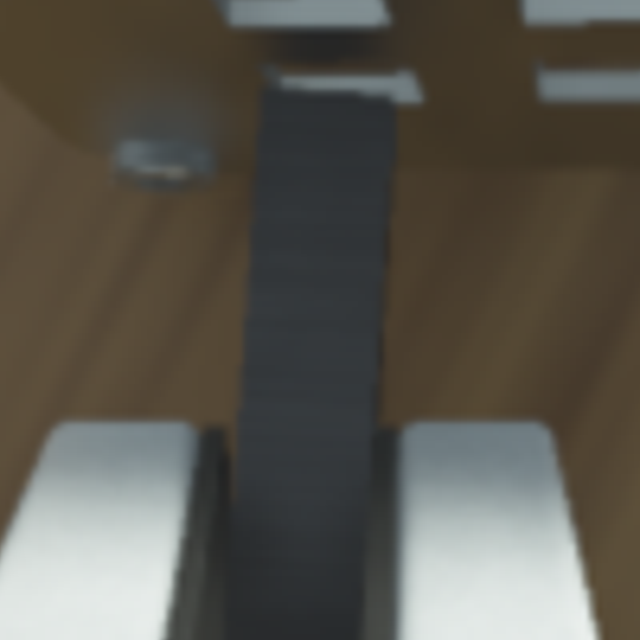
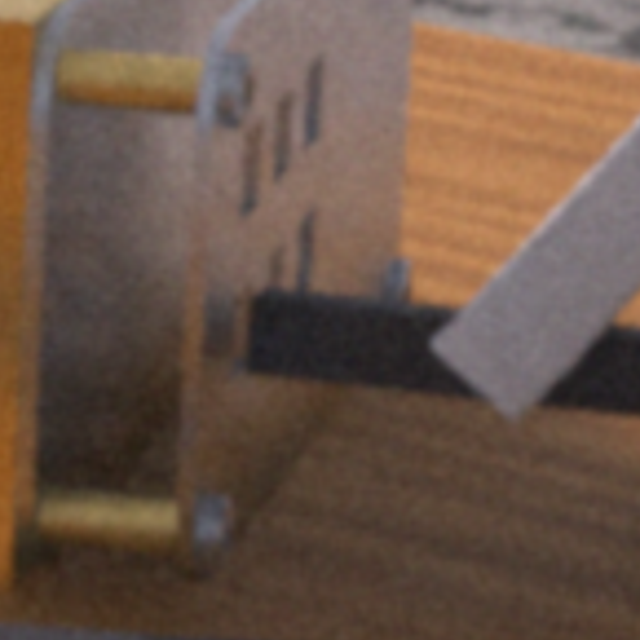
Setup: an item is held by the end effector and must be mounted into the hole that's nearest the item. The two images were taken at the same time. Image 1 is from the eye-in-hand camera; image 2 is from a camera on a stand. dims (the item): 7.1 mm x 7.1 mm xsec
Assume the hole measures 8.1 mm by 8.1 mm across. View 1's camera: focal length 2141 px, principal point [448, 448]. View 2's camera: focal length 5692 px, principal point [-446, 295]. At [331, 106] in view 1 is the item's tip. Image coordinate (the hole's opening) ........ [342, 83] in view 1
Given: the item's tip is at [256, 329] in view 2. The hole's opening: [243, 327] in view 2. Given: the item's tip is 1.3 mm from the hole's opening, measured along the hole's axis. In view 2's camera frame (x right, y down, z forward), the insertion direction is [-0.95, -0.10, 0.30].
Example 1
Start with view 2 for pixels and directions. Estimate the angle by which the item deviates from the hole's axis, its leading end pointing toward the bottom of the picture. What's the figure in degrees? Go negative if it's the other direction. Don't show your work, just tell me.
-1
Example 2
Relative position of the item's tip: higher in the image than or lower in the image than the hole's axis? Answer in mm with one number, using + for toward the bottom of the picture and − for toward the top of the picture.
0.1
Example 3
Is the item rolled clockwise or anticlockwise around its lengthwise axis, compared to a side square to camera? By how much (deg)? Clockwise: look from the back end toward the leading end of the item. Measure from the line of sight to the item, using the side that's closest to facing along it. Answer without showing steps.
Anticlockwise, 9 deg
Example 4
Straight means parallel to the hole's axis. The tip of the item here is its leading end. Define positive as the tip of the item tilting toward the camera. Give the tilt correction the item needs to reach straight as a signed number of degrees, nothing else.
2
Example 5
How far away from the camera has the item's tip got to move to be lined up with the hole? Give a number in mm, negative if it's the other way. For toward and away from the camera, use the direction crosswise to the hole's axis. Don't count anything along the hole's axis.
0.6
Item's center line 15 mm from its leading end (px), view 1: [313, 376]
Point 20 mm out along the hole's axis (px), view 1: [334, 444]
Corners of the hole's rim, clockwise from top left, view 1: [255, 63], [406, 61], [423, 101], [282, 103]
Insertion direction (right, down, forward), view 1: [0.01, -0.99, 0.10]
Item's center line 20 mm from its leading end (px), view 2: [474, 353]
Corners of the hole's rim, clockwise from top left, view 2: [254, 274], [250, 359], [232, 381], [236, 294]
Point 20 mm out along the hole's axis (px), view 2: [462, 348]
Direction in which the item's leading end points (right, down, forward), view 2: [-0.94, -0.10, 0.34]
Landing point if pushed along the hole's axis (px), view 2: [242, 328]
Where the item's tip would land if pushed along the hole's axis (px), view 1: [331, 83]
